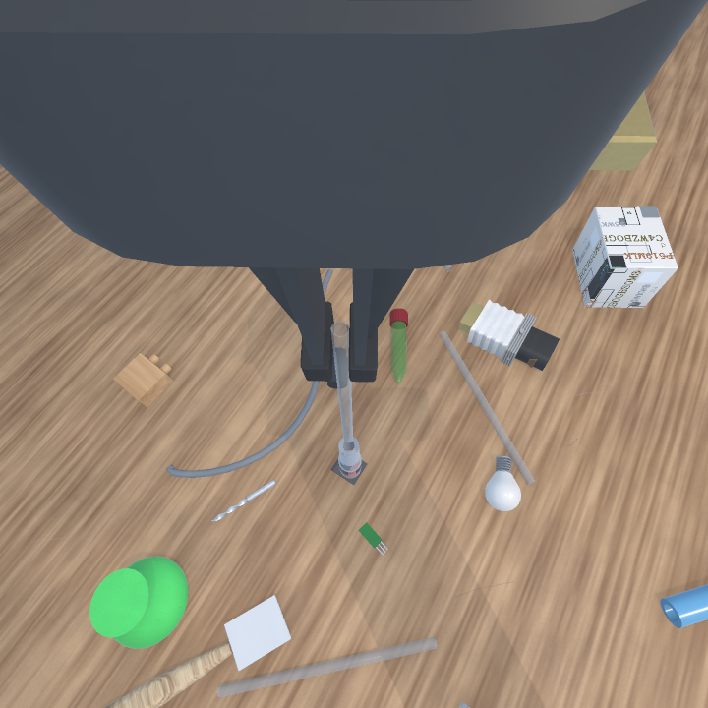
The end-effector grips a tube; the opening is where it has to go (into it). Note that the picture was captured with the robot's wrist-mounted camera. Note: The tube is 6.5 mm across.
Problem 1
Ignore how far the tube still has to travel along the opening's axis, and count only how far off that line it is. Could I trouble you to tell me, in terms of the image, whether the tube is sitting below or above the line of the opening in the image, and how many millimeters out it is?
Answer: Above, 5 mm
